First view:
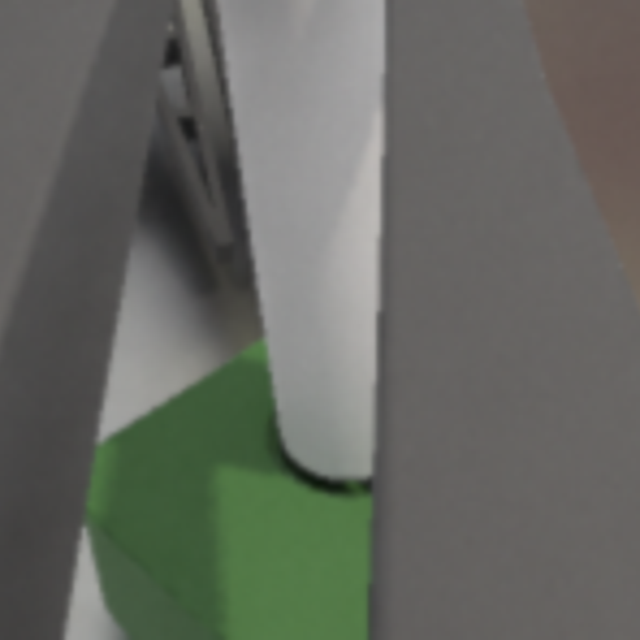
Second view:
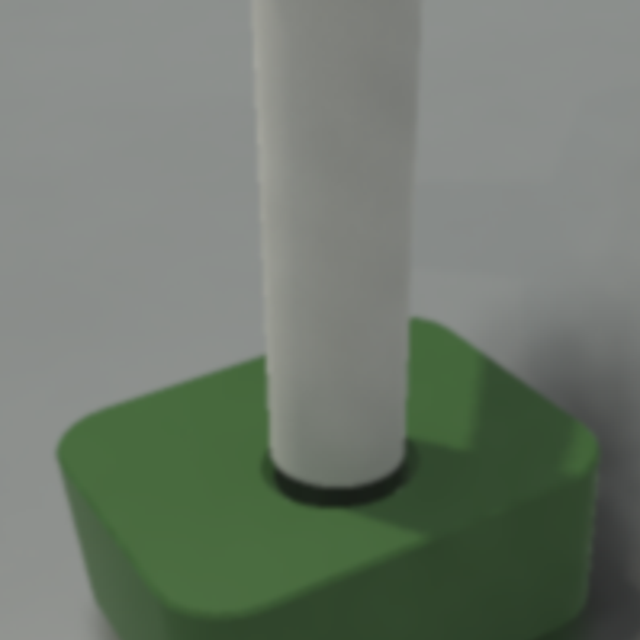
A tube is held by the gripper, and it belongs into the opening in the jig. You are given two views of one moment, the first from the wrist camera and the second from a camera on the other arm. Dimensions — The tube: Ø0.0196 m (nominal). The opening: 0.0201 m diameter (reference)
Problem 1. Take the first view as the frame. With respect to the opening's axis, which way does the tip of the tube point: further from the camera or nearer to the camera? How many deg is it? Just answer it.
1° further
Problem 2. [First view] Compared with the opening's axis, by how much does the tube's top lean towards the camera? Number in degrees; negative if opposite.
1
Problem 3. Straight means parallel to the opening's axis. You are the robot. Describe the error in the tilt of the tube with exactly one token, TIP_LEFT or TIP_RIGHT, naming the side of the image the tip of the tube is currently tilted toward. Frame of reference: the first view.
TIP_RIGHT
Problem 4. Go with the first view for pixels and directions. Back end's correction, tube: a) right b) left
a
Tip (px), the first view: [351, 424]
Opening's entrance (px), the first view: [349, 434]
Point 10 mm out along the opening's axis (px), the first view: [349, 390]
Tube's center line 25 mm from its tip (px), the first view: [339, 309]
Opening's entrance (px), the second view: [340, 461]
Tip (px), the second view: [337, 448]
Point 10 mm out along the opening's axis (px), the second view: [335, 404]
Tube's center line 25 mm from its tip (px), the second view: [337, 292]
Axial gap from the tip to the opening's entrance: 2.3 mm
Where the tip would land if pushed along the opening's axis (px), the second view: [338, 461]
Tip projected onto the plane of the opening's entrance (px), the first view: [351, 434]
